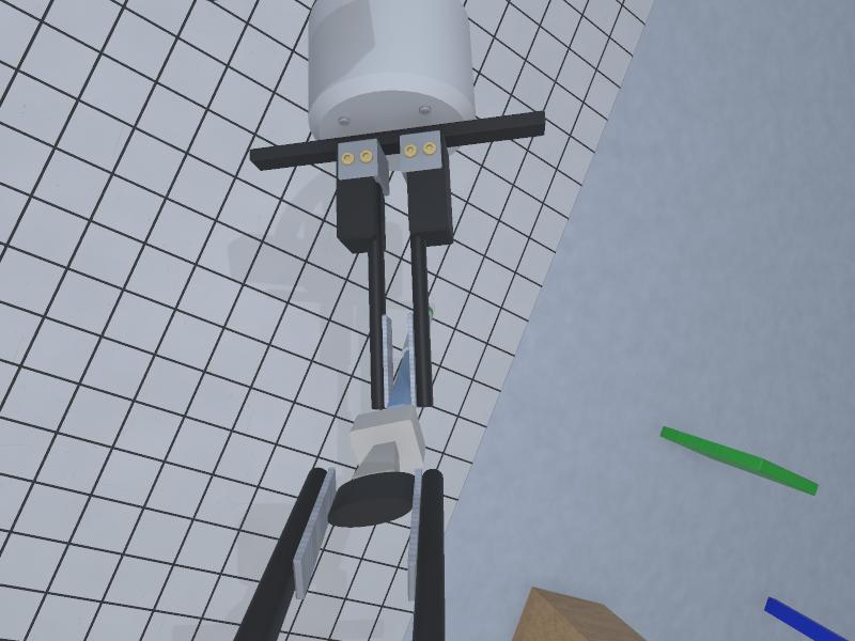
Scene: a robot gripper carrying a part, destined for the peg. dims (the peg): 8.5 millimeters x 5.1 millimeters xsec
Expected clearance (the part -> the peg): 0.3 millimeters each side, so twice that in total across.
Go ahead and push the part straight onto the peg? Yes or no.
Yes. It's lined up and straight, so slide it straight on.

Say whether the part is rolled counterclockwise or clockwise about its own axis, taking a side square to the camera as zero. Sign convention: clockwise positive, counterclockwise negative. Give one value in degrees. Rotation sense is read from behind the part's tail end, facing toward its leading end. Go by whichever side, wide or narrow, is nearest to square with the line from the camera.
-28.7

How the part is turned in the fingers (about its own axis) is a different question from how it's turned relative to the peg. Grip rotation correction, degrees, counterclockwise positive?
-13.8°

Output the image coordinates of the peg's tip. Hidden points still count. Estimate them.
(397, 411)

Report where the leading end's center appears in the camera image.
(391, 431)

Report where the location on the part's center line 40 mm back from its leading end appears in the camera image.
(371, 502)

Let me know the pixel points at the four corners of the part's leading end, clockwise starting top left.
(355, 415), (414, 403), (426, 448), (369, 459)

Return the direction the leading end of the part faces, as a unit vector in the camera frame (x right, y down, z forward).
[0.06, -0.26, 0.96]

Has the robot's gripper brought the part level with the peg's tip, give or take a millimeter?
no

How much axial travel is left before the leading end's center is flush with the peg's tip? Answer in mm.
16 mm

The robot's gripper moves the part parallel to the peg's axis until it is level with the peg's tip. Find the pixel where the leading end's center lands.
(396, 411)

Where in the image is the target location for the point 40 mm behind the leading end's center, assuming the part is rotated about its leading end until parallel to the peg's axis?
(371, 502)
